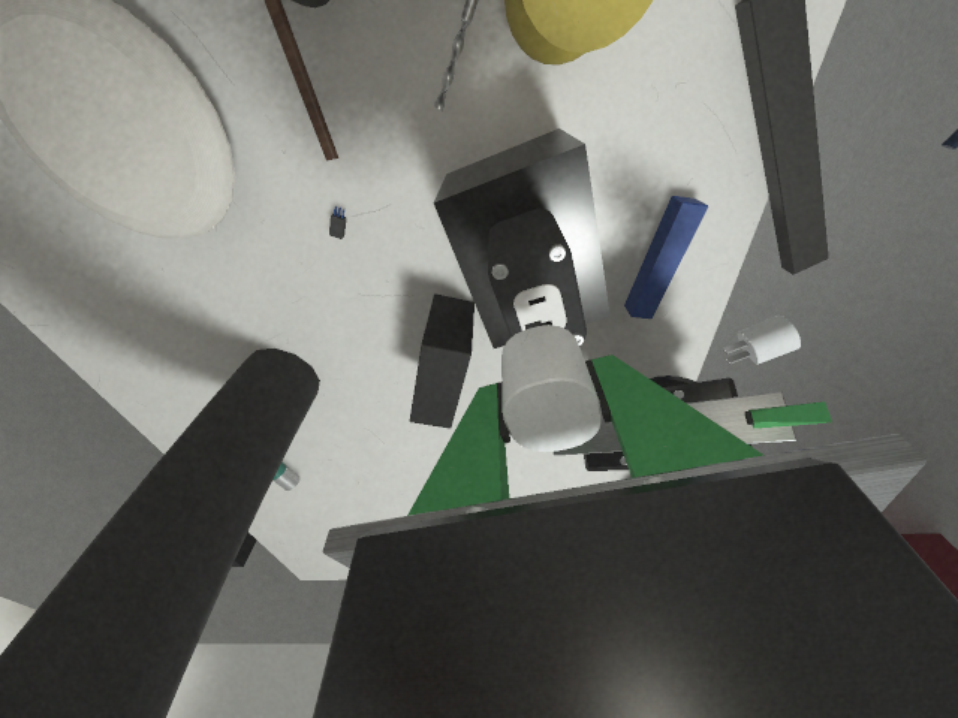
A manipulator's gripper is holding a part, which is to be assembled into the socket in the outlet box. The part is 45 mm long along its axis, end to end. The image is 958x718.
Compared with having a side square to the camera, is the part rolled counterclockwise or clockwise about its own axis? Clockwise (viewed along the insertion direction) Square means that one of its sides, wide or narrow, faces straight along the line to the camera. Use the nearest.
counterclockwise
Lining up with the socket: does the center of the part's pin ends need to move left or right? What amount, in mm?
right, 3 mm
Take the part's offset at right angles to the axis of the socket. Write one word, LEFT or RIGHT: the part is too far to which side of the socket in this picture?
LEFT
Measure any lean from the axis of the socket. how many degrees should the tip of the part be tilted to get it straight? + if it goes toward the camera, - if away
+4°
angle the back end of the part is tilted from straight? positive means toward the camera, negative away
+4°
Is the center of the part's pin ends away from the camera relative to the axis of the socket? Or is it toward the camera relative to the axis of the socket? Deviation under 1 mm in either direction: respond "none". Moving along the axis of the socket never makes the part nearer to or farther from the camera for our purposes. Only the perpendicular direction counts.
toward
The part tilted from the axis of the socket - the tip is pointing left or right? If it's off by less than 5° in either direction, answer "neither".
neither
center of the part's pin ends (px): [537, 337]
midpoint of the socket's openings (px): [540, 313]
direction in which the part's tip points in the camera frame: [0.04, -0.57, 0.82]
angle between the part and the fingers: 7°
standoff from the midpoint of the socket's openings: 19 mm
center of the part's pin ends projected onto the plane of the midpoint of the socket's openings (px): [532, 311]
